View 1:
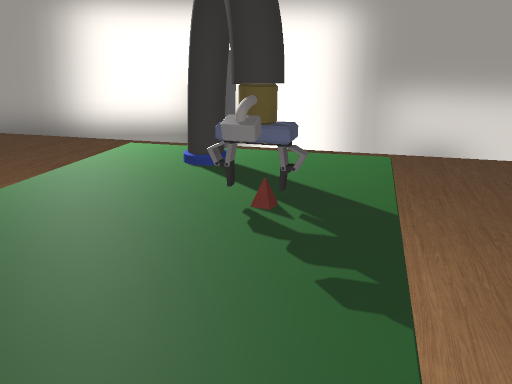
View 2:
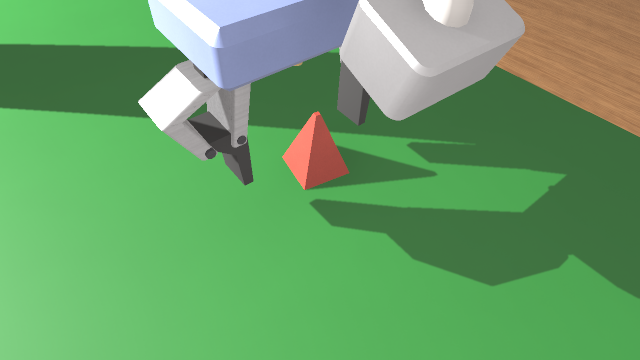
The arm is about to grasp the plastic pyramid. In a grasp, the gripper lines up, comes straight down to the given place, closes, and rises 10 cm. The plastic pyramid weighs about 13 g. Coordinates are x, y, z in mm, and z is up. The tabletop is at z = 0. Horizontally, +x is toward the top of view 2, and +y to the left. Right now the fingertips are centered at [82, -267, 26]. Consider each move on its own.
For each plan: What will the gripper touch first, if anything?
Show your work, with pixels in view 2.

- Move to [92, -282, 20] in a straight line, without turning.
Path of the gripper's tip: [298, 141] to [323, 138]
Height above the table: 26 mm to 20 mm
Nothing is in the way.
Answer: Nothing

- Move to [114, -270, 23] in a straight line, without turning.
Path of the gripper's tip: [298, 141] to [305, 109]
Height above the table: 26 mm to 23 mm
Nothing is in the way.
Answer: Nothing

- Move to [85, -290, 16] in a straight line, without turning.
Path of the gripper's tip: [298, 141] to [338, 151]
Height above the table: 26 mm to 16 mm
Nothing is in the way.
Answer: Nothing
